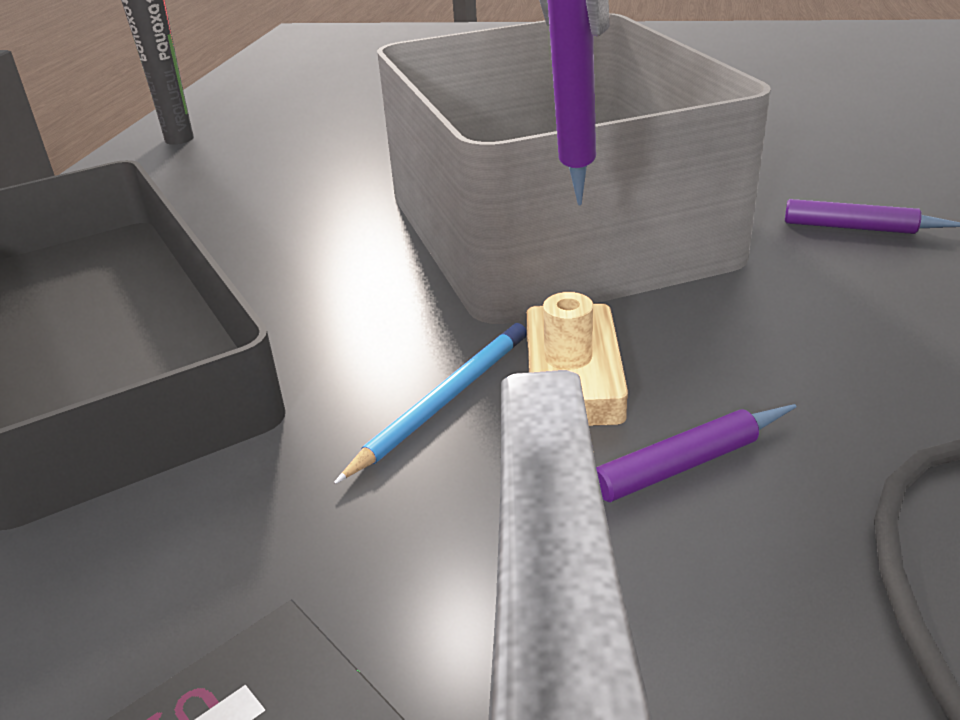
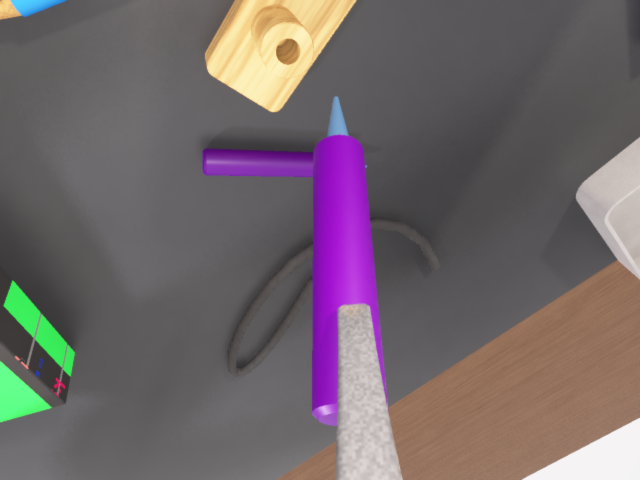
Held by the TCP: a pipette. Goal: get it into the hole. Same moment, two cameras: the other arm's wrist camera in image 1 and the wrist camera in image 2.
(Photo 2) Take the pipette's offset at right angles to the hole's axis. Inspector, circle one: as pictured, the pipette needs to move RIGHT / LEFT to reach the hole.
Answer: Left
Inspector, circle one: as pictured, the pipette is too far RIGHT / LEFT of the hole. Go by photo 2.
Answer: Right
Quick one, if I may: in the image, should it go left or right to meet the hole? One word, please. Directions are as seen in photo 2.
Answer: left
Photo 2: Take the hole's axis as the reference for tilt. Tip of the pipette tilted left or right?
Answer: Right
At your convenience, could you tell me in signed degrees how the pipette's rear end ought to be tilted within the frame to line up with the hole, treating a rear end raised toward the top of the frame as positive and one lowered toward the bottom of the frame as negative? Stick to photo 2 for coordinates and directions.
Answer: +12°
